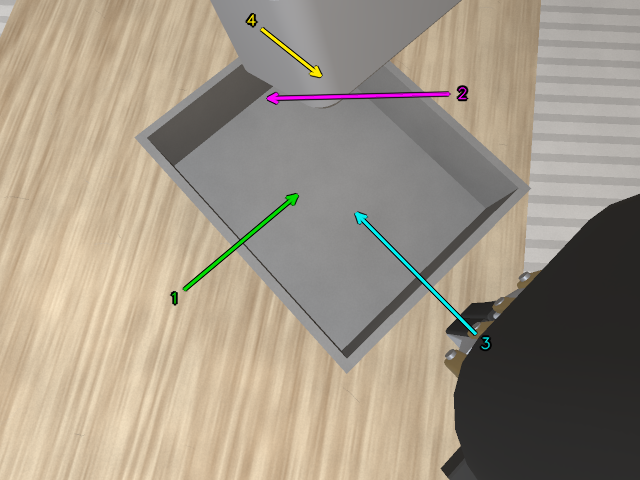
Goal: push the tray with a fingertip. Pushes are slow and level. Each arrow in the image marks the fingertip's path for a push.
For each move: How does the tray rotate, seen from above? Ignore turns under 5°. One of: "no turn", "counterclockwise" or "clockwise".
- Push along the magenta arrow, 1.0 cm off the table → counterclockwise
